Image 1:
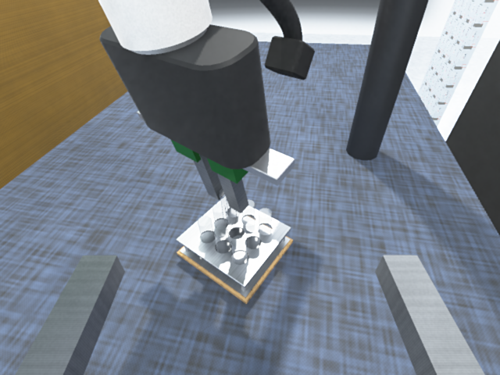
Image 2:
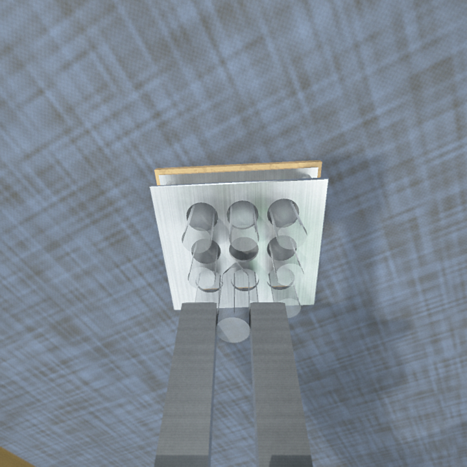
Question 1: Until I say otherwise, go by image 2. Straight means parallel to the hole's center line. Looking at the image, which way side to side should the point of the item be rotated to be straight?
Left
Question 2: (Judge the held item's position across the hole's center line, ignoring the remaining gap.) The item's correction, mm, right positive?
4 mm
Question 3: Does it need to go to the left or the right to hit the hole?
right
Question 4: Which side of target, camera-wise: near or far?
Far.
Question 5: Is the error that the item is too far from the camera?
Yes
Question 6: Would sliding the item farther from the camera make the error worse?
Yes
